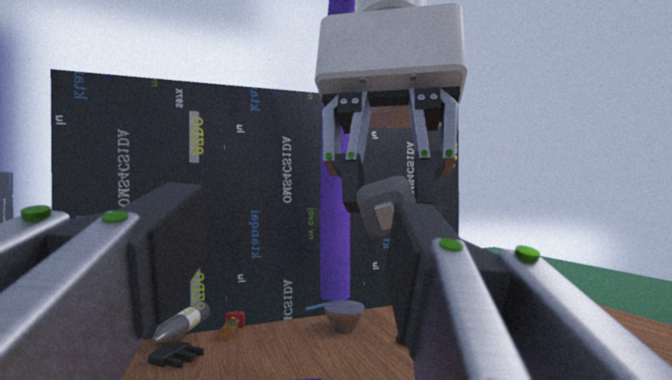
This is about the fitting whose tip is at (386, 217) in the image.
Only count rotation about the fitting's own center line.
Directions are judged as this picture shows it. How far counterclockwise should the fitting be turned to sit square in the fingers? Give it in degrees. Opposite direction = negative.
-16.9

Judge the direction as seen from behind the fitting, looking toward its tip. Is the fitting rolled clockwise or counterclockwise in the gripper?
clockwise

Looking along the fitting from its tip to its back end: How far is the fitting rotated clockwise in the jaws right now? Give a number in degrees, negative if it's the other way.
-16.9
